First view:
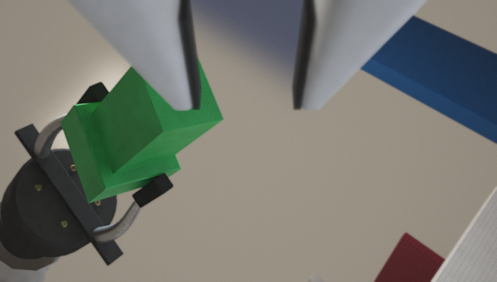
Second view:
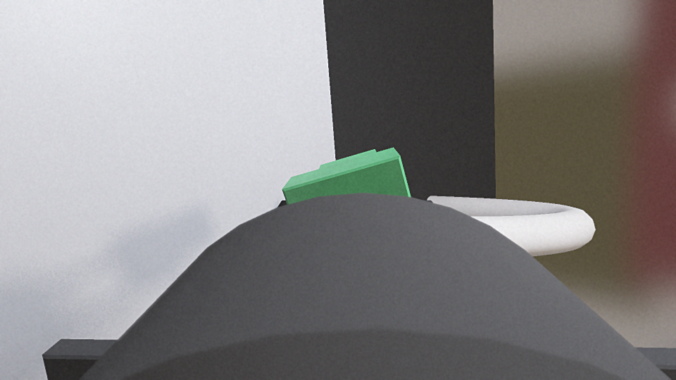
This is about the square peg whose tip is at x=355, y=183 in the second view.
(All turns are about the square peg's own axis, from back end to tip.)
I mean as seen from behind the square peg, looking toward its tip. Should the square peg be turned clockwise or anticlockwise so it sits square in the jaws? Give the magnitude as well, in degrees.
Clockwise, 16 deg
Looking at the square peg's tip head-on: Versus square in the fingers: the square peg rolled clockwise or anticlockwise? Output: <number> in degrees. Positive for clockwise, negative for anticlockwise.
16
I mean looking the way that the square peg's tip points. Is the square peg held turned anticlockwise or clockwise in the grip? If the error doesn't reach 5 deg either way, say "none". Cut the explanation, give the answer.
Anticlockwise
